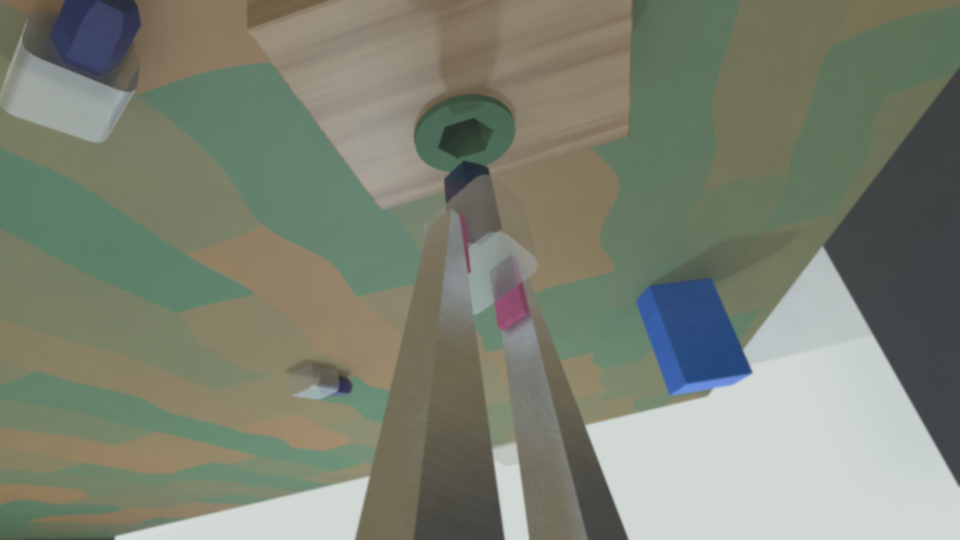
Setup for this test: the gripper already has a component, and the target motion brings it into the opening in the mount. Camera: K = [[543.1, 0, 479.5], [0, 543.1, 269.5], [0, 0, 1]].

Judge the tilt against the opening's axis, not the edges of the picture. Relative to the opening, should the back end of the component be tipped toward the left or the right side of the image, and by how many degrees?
Toward the right side, 2.5 degrees

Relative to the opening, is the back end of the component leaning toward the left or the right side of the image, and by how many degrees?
Toward the left side, 2.5 degrees

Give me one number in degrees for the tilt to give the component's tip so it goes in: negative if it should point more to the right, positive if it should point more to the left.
+2.5°

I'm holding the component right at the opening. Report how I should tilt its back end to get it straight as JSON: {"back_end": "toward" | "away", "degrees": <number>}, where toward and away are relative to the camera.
{"back_end": "away", "degrees": 20.5}

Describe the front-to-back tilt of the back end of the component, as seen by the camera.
Leaning toward the camera

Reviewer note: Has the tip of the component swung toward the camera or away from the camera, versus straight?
The tip has swung 20.5° away from the camera.

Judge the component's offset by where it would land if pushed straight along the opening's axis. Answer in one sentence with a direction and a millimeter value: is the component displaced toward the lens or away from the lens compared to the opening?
It is displaced 1 mm away from the lens.

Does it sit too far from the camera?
Yes.

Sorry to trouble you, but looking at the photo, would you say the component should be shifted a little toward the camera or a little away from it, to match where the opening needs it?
toward

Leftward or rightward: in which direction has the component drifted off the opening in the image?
Leftward

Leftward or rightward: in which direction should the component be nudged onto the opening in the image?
Rightward

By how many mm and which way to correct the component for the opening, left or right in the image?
2 mm right
